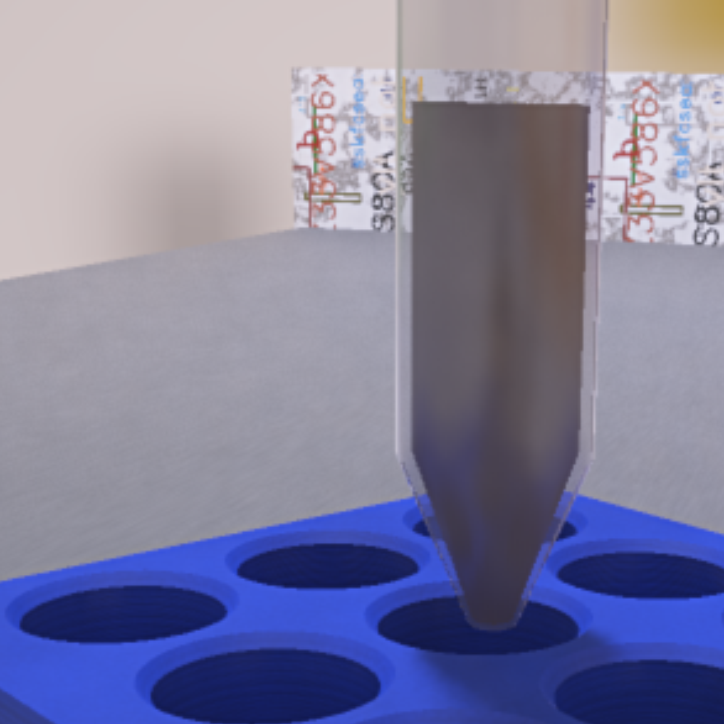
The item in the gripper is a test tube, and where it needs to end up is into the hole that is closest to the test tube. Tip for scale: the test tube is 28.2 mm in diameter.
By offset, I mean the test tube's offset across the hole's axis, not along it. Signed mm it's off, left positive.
-2 mm

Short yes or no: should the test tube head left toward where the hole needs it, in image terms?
Yes

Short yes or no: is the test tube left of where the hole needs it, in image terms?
No

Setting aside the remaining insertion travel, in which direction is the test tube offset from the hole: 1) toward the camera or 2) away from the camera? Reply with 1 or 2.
1

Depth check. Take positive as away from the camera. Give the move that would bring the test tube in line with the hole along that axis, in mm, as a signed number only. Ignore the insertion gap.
+7

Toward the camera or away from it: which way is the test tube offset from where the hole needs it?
Toward
